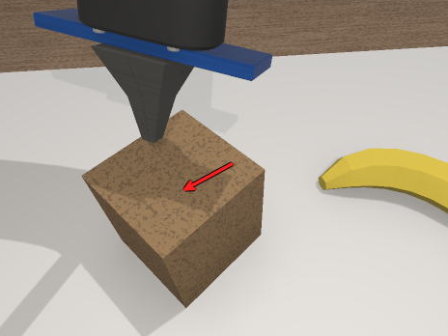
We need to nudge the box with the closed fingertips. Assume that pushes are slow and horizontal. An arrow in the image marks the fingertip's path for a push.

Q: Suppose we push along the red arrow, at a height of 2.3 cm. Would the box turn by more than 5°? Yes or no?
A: Yes
